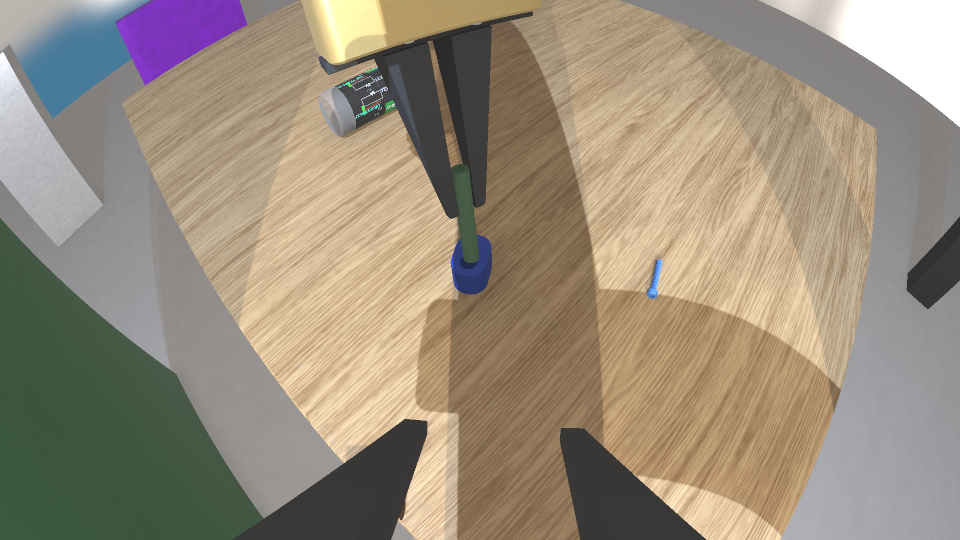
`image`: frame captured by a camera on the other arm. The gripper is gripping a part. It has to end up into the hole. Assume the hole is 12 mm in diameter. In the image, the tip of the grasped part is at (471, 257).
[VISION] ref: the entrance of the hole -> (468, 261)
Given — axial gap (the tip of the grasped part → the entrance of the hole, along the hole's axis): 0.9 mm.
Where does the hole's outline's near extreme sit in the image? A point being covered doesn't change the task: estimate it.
(468, 268)

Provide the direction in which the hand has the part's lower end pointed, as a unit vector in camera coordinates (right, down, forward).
[0.07, 0.67, 0.74]

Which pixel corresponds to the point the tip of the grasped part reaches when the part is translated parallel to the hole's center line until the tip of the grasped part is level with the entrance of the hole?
(471, 258)

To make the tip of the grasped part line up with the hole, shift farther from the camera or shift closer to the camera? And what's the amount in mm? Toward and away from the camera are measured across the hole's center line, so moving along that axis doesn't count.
3 mm closer

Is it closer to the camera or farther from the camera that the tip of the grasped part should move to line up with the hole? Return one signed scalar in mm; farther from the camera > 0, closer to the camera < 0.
-3

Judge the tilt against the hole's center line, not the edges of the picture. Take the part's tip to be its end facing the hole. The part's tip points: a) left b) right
b

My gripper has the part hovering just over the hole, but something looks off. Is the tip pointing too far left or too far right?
Too far right.

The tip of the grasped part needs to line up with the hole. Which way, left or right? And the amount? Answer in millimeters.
3 mm left

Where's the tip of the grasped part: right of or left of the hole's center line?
Right

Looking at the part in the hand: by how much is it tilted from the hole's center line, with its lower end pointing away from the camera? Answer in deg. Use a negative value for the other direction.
-7.4

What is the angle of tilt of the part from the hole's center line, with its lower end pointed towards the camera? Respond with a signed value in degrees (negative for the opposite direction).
7.4
